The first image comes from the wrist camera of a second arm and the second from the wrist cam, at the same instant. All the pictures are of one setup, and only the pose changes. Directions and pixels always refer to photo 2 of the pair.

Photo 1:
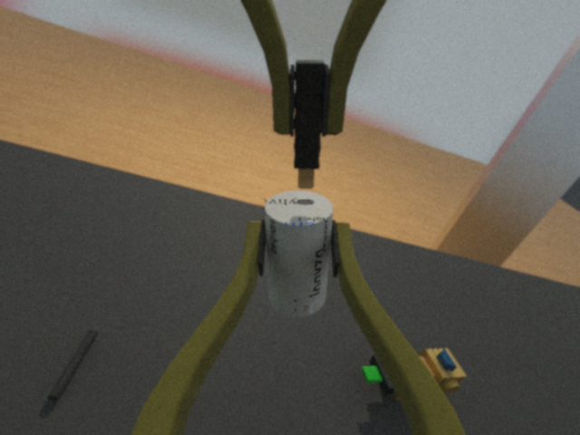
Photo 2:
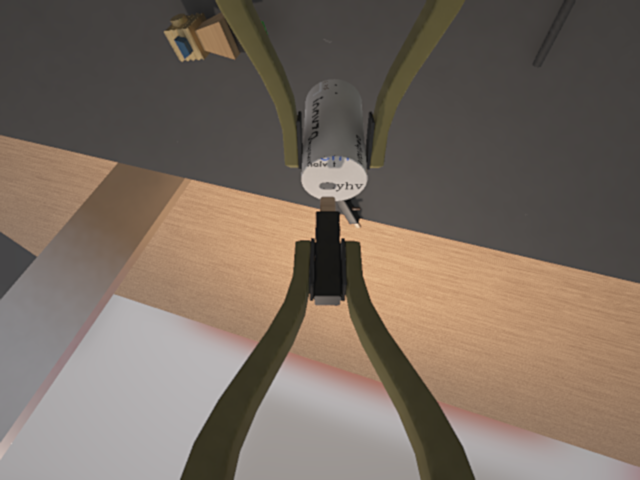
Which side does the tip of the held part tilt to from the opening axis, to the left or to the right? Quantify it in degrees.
0°
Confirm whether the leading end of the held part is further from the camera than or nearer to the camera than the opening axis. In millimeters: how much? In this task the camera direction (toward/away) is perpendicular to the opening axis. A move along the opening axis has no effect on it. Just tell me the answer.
0.0 mm
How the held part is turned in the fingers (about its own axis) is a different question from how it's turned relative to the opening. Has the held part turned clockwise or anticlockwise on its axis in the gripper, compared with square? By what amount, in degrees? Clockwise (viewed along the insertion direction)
0°
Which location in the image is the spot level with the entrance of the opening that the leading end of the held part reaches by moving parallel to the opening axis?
(327, 186)
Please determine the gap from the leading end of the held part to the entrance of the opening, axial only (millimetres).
7.3 mm

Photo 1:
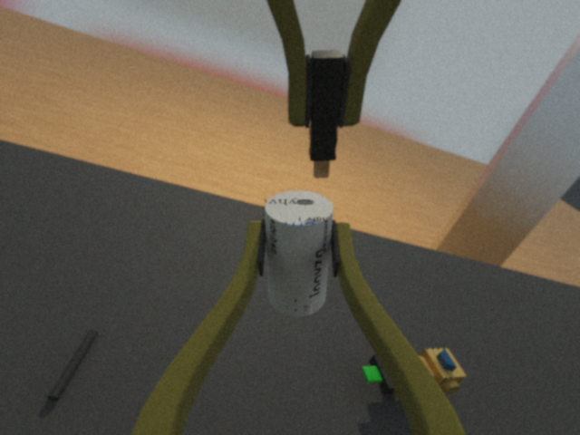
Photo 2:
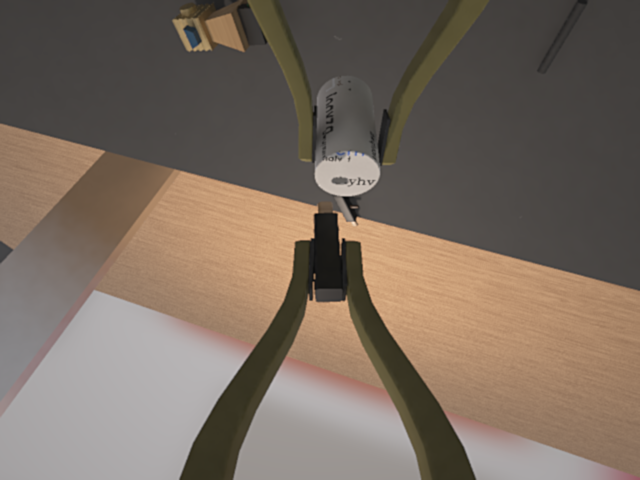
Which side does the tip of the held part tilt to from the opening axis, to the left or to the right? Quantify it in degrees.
left, 2°
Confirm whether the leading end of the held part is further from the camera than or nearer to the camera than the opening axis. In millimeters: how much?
further, 3.6 mm
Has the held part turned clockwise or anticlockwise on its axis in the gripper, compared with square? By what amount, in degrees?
0°
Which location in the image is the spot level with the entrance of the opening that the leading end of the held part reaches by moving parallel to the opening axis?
(325, 186)
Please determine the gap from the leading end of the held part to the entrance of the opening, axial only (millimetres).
10.6 mm

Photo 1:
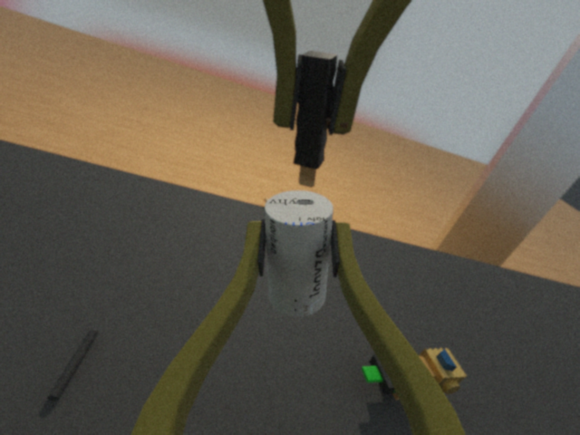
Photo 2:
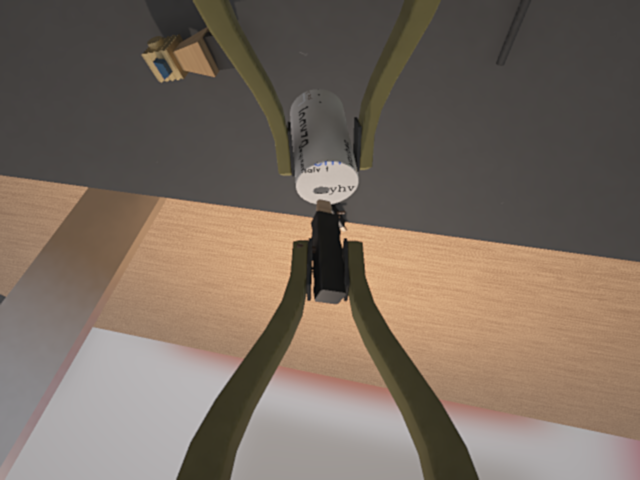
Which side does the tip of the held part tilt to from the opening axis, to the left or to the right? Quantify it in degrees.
right, 3°
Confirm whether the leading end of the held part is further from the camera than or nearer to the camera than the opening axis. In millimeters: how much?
nearer, 3.6 mm
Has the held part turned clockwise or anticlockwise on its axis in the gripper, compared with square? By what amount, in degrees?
clockwise, 20°
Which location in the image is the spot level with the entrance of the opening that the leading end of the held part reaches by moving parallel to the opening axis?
(321, 185)
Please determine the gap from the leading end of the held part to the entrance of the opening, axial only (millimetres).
10.4 mm

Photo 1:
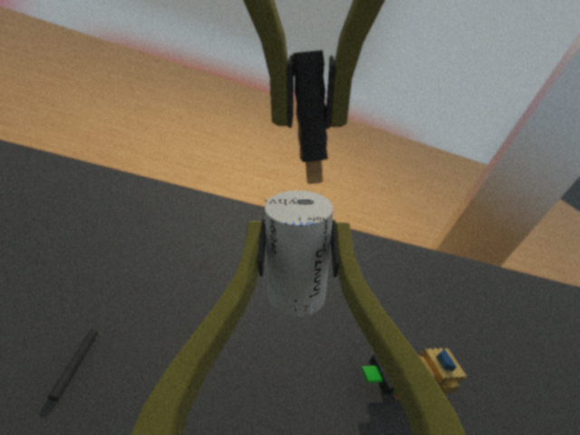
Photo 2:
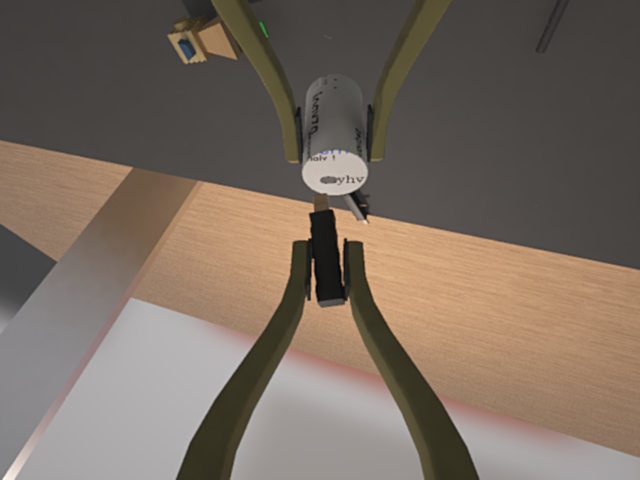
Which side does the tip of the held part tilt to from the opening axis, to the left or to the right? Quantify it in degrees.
left, 6°
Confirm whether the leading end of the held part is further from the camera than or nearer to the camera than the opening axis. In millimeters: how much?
nearer, 1.7 mm
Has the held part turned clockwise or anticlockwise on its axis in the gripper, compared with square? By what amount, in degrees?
anticlockwise, 11°
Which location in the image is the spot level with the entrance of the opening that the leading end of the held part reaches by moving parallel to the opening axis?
(320, 177)
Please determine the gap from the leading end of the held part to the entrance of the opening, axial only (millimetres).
10.5 mm

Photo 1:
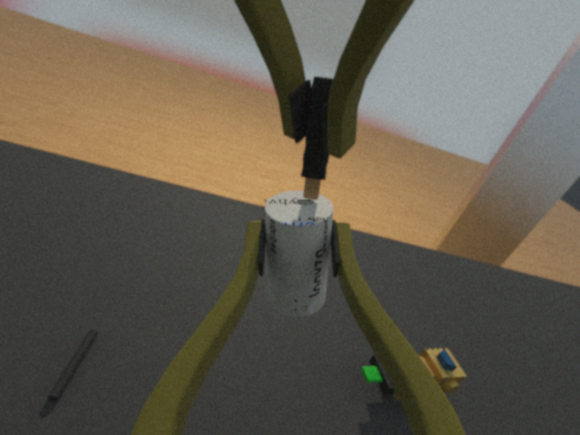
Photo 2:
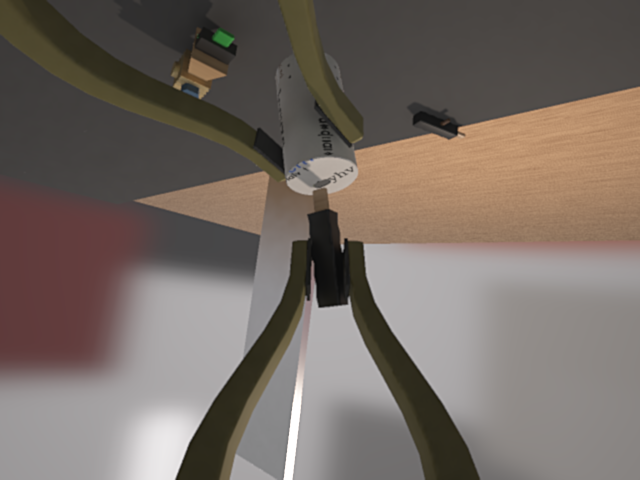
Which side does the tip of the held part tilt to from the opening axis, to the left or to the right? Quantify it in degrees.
right, 1°
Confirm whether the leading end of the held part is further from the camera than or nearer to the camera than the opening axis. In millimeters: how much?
further, 2.0 mm
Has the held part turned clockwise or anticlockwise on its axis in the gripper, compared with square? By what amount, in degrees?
anticlockwise, 28°
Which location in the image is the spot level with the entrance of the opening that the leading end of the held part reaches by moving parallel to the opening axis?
(319, 186)
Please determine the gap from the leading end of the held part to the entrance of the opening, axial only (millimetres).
1.7 mm

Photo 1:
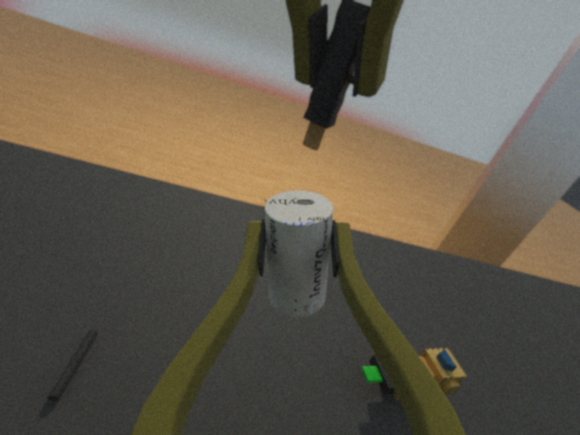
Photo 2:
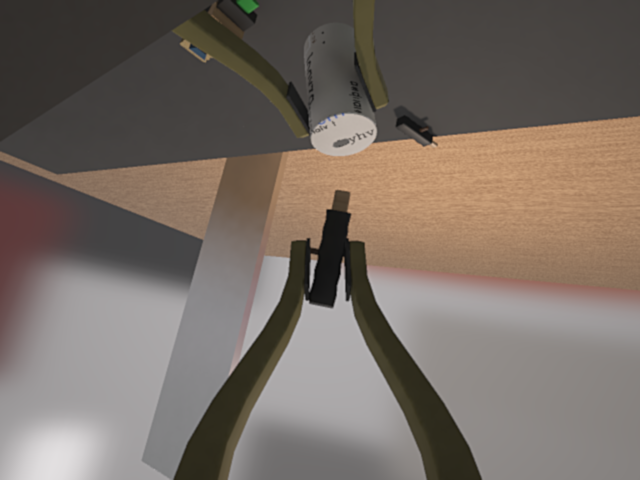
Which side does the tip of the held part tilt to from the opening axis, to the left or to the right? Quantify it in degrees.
right, 16°
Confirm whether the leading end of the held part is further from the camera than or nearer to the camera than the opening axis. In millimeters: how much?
nearer, 1.3 mm
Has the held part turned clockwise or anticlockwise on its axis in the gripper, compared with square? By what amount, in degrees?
0°
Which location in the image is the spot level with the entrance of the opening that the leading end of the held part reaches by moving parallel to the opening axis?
(337, 142)
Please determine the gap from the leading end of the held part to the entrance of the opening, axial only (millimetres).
25.9 mm
